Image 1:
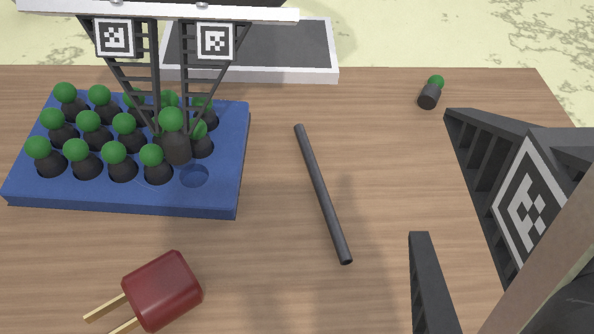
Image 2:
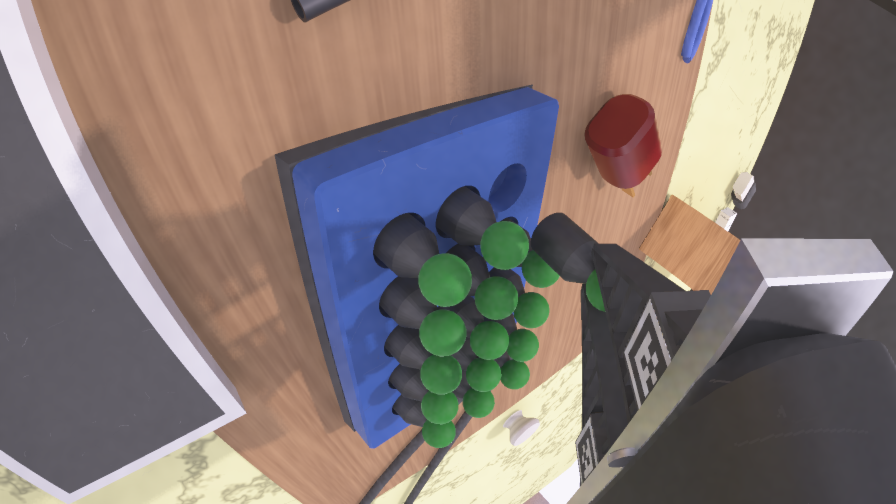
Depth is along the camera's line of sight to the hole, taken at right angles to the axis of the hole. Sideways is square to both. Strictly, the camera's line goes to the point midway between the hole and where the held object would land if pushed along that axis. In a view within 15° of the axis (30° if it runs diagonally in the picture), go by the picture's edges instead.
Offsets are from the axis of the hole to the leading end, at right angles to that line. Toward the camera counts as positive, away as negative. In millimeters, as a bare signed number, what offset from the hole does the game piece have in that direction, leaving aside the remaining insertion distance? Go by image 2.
-3.2

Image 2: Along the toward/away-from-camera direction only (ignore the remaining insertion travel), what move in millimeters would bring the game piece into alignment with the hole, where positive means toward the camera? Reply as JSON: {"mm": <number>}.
{"mm": 3.2}

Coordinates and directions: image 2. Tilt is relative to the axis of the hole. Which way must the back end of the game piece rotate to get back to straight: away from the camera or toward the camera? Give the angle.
Away from the camera, 8°

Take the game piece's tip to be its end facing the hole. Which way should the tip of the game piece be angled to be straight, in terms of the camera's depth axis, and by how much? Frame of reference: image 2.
Toward the camera, 8°

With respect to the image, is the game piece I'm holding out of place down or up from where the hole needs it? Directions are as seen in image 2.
down

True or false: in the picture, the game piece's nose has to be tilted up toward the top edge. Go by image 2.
False

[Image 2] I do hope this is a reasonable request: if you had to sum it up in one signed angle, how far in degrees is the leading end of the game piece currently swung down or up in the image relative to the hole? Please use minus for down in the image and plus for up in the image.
+7°

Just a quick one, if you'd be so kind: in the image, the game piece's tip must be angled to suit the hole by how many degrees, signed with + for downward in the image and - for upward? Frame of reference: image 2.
+7°
